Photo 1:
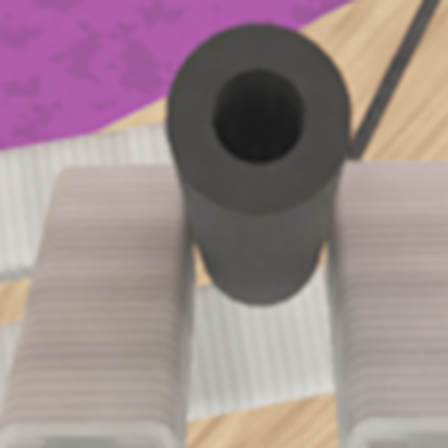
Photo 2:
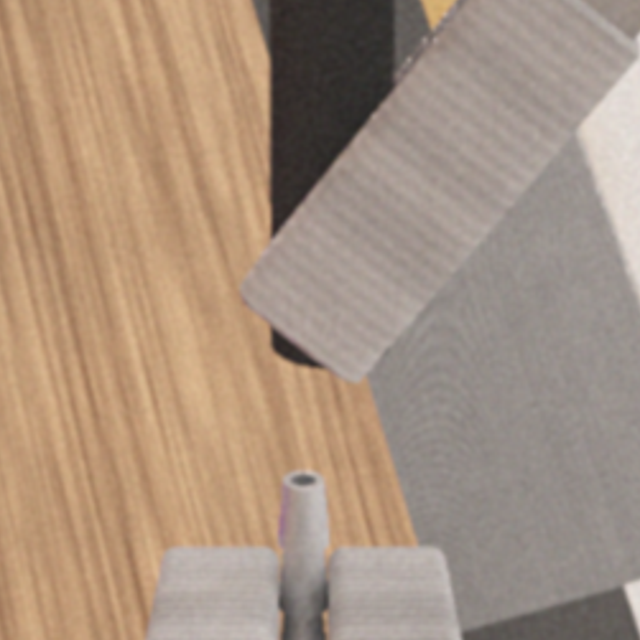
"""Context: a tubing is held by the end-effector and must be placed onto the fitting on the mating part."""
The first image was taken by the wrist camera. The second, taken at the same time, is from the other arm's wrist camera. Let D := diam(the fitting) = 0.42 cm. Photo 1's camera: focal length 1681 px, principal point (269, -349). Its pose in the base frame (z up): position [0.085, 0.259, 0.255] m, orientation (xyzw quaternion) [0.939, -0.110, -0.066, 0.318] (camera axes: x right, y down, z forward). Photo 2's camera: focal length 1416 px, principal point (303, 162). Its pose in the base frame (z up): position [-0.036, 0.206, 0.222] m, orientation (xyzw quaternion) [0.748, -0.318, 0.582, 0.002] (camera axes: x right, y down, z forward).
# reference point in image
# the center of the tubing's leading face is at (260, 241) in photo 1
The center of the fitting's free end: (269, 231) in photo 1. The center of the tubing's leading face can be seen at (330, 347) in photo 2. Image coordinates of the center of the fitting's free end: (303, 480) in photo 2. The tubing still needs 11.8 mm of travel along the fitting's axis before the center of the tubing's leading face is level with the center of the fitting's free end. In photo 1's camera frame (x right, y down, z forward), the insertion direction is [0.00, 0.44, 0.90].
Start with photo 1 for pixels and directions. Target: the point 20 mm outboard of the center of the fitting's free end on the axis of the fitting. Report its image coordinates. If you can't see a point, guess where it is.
(270, 192)
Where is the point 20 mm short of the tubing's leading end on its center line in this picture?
(260, 200)
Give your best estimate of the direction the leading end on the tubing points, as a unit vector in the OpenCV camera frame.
[0.00, 0.44, 0.90]
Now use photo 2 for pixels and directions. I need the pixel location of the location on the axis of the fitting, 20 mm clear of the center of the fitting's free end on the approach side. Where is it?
(303, 242)
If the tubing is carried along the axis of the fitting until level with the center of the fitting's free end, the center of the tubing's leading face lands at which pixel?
(329, 486)
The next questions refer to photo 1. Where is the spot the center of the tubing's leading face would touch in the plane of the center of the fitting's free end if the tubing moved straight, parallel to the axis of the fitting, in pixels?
(260, 260)
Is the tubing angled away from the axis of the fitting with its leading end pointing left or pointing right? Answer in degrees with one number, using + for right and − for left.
0
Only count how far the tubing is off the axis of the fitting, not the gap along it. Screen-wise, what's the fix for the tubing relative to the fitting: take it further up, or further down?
Take it further up on the screen.
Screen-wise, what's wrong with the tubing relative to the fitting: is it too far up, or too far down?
It's too far down on the screen.
